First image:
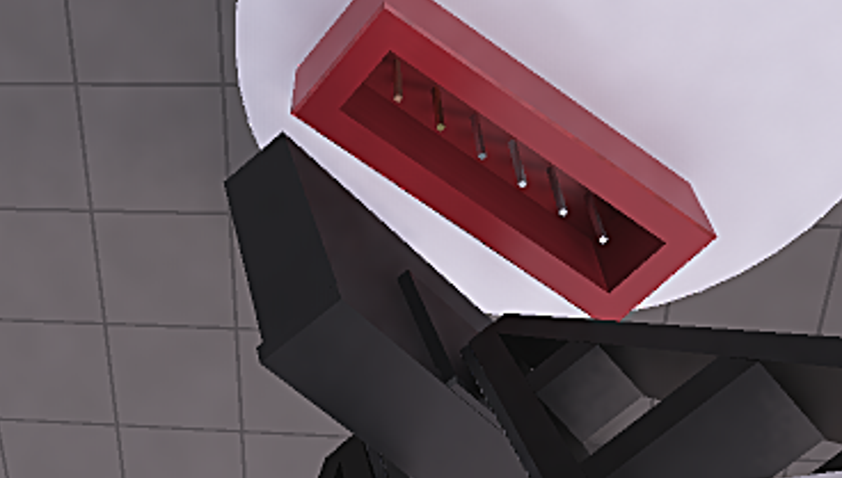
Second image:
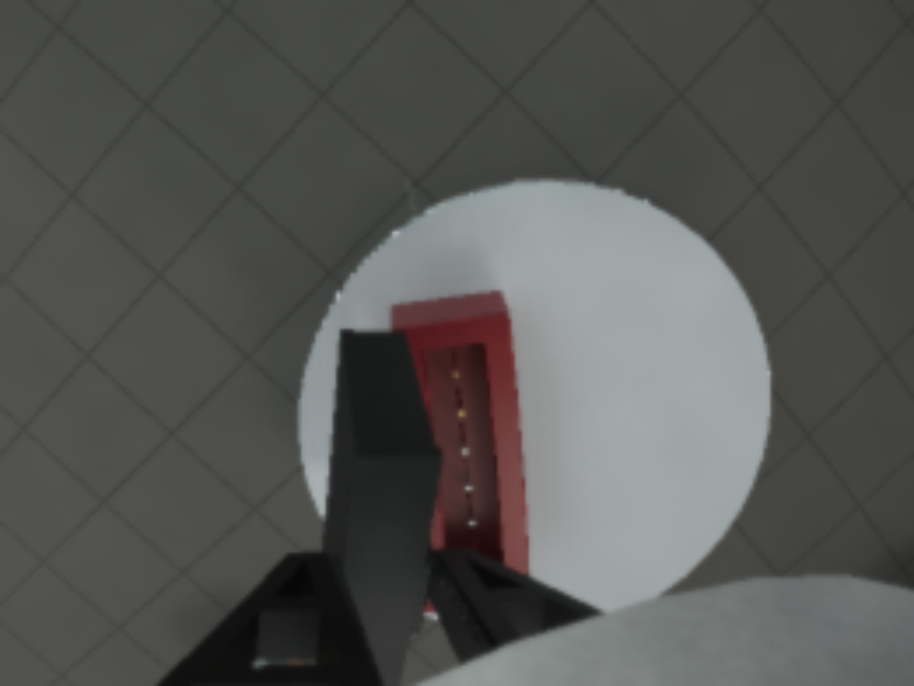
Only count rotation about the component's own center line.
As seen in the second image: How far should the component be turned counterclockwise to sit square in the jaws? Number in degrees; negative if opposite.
-3
